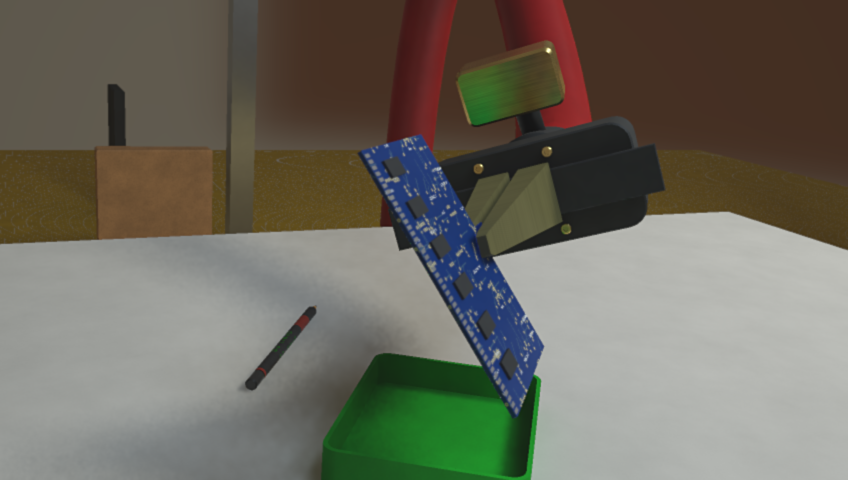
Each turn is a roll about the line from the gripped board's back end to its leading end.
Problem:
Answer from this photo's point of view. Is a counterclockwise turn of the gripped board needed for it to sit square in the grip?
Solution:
No
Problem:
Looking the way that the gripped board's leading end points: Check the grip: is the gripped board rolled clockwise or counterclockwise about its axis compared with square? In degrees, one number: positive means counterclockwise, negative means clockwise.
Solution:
-15.9
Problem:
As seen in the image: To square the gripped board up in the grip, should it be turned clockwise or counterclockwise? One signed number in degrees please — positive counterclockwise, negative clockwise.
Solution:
-15.9
